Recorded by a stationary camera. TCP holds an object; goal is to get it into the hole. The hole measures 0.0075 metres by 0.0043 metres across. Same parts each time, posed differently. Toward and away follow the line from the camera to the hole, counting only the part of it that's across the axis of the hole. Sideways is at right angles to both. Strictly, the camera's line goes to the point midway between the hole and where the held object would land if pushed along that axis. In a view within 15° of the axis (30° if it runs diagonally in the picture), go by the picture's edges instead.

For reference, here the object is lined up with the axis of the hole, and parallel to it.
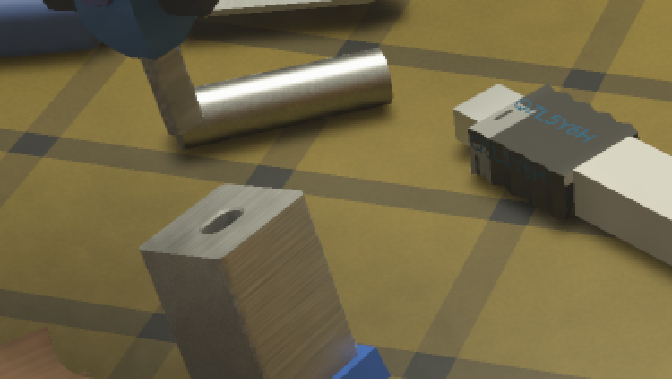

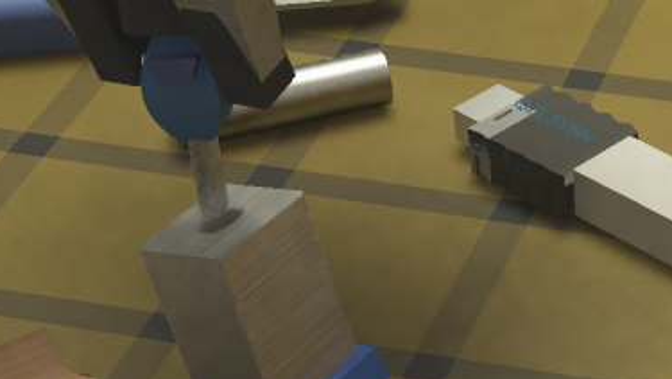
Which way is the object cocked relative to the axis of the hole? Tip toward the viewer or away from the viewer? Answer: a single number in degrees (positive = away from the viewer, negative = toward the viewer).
-1

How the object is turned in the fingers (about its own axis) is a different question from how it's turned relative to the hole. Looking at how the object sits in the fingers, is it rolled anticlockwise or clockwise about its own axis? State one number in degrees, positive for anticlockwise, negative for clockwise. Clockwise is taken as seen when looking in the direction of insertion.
28

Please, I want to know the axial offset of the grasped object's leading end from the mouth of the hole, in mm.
1.9 mm

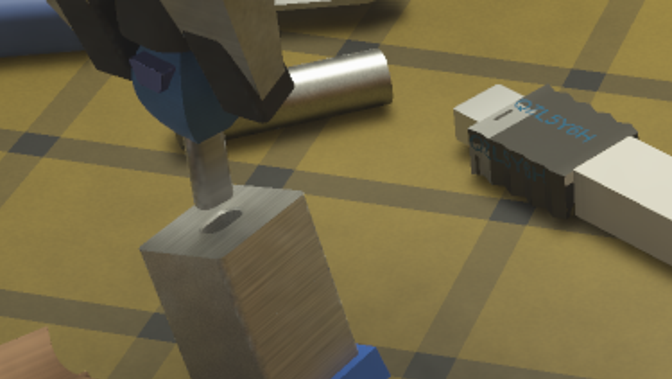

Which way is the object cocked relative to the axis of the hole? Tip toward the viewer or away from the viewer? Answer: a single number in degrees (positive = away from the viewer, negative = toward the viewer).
10

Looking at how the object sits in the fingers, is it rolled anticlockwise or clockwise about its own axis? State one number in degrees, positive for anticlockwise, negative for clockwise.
-10

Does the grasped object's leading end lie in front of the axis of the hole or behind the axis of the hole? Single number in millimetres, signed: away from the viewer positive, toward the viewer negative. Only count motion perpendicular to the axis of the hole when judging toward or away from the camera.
0.2

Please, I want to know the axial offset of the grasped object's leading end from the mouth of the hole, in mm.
3.4 mm

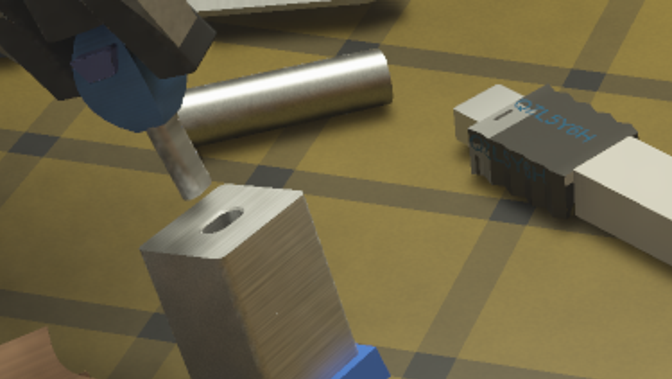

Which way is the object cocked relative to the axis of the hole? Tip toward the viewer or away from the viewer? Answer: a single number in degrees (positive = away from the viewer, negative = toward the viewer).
-8

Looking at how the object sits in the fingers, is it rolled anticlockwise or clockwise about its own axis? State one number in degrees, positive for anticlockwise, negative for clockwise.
18

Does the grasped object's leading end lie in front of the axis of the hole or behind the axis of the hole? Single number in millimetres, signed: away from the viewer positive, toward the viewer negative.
6.8

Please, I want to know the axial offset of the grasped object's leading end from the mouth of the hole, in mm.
2.8 mm

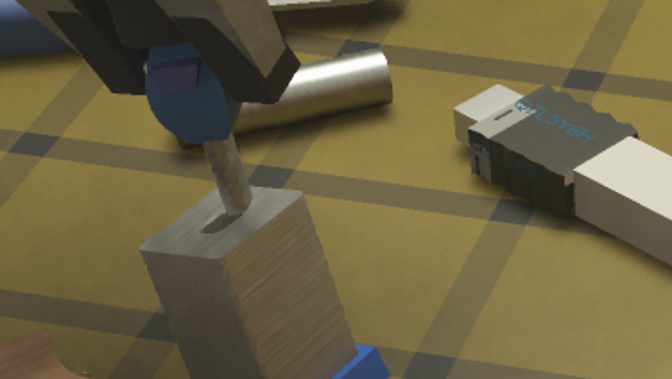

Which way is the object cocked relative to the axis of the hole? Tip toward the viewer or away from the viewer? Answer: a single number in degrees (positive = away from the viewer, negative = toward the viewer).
2

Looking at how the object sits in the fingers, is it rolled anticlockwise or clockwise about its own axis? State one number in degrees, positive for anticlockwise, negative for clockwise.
28

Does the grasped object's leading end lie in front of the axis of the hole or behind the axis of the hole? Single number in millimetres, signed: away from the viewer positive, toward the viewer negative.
-3.6

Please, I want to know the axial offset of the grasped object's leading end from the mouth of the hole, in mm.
2.9 mm

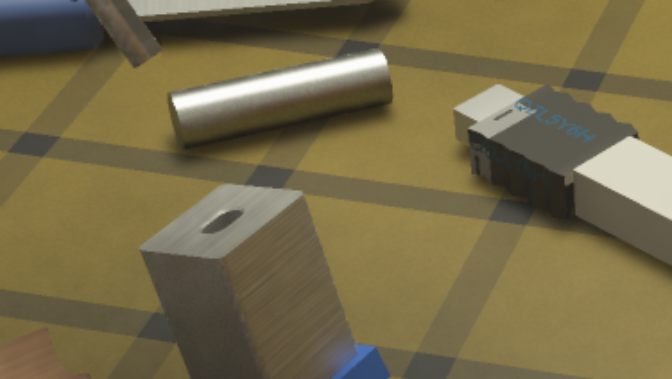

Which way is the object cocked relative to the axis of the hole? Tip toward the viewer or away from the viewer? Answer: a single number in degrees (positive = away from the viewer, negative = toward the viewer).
-20

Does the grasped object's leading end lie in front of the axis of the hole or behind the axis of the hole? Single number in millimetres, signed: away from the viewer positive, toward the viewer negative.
1.9

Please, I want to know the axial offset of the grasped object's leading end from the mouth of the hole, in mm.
26.6 mm

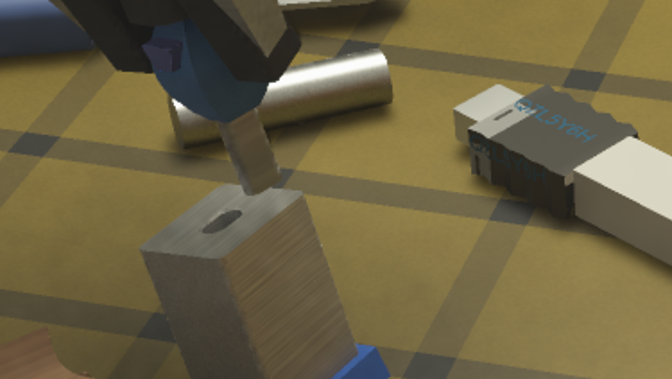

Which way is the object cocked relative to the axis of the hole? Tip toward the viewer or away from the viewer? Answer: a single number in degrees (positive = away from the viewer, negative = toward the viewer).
-3

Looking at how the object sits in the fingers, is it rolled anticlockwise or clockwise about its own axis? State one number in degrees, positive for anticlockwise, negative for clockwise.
-12

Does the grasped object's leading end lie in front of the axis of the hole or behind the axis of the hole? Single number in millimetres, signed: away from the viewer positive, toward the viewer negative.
-3.8

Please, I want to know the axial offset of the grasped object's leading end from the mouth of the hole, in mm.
4.7 mm
